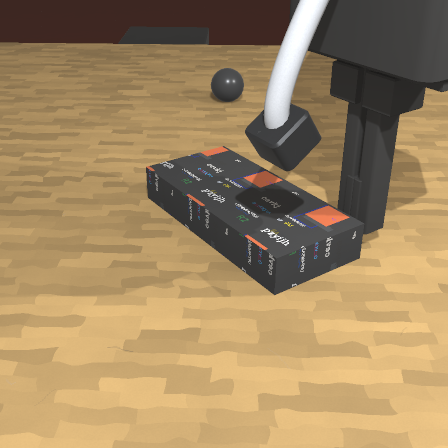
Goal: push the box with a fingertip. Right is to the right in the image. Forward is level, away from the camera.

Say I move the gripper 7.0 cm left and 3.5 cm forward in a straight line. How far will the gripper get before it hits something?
About 1.3 cm
